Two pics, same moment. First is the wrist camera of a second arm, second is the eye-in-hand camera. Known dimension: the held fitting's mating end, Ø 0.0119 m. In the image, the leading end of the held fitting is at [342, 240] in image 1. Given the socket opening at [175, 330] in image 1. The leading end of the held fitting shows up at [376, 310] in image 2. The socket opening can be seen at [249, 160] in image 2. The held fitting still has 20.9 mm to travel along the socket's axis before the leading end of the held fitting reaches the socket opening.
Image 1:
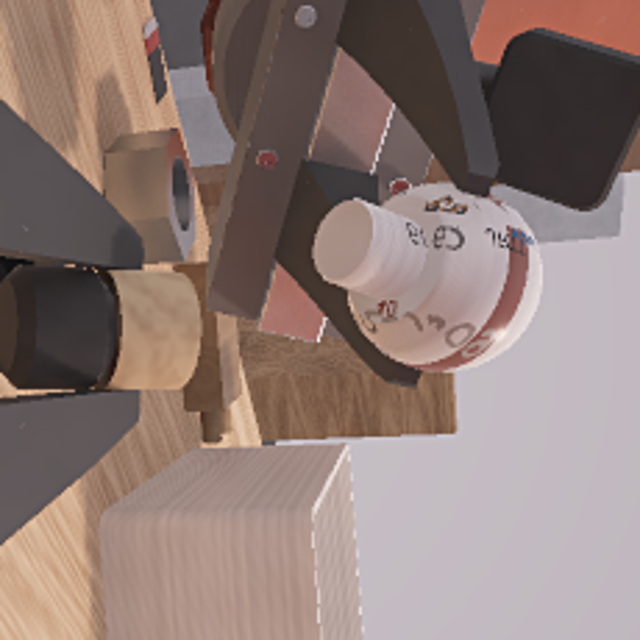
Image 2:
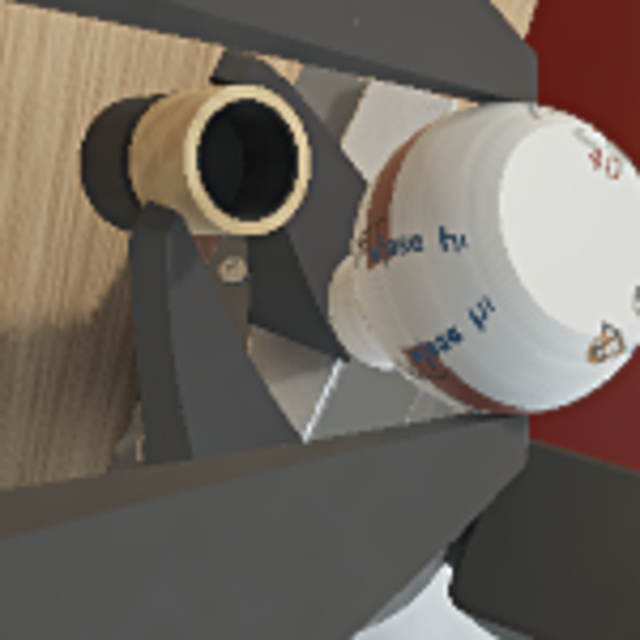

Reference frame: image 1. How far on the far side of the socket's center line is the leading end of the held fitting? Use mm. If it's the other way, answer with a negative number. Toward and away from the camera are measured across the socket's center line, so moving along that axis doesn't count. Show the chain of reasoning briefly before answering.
Image 1: leading end at [342, 240], socket at [175, 330]
Image 2: leading end at [376, 310], socket at [249, 160]
Let g be the gap along the axis, d the offset away from image 1's camera, and s the offset downward in image 1
s ≈ -13.3 mm
In image 1 it looks 22.4 mm out along the axis: 0.91 g - 0.41 d - 0.02 s = 22.4
In image 2 it looks 15.2 mm across the axis (down is positive): -0.52 d - 0.85 s = 15.2
Solving: g = 20.9 mm, d = -7.5 mm
=> -7.5

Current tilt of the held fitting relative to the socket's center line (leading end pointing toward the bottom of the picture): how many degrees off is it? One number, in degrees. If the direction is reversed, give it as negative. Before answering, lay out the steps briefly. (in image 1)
Leading end at [342, 240]
30 mm back along its center line: [485, 294]
If it were straight, that would be at [516, 250]
The difference has a component of 44.0 px toward the bottom of the picture
At about 6.73 px/mm, that's 44.0 / 6.73 = 6.5 mm
Its tail end leans asin(6.5 / 30) = 13° that way, so its leading end points toward the top of the picture
=> -13

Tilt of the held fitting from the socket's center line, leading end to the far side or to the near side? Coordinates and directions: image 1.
near side

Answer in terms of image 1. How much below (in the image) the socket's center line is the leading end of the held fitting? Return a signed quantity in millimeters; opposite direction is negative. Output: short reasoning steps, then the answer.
Leading end at [342, 240], socket at [175, 330]
Gap along the axis ≈ 20.9 mm
Pushed straight in, it lands at [203, 231]
Its miss has a component of 100.2 px toward the top of the picture
Scale that way ≈ 7.55 px/mm
Offset = 100.2 / 7.55 = 13.3 mm
=> -13.3

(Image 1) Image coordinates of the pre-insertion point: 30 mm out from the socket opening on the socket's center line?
[361, 335]

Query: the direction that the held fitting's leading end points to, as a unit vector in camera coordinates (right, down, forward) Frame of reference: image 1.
[-0.83, -0.23, -0.51]

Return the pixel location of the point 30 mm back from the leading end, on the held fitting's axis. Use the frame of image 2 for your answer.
[582, 229]

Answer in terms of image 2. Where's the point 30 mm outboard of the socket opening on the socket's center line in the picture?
[433, 151]

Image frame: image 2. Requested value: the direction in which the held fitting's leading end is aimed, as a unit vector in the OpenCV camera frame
[-0.63, 0.23, 0.74]

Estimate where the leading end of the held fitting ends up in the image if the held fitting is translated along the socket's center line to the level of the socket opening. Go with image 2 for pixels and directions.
[253, 302]
